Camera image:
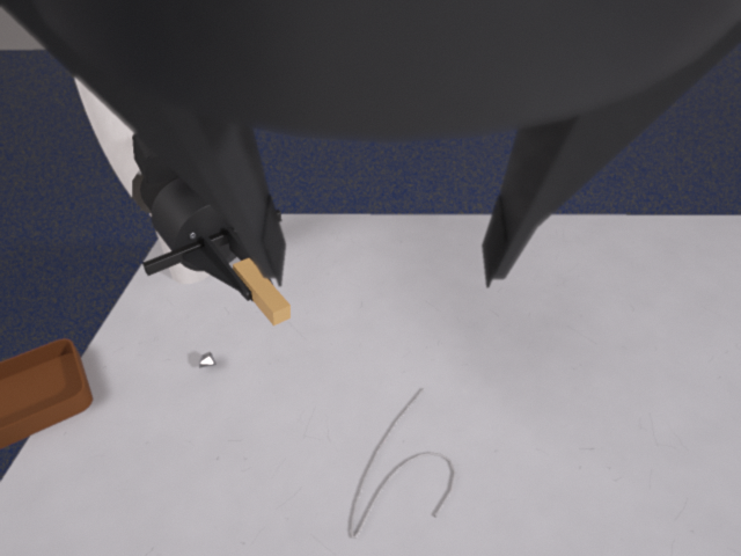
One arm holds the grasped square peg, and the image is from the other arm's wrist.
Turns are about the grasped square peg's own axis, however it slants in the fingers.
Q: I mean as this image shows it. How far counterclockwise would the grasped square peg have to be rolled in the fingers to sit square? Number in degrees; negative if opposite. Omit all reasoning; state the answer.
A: +4
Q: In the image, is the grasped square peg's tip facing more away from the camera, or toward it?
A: Toward
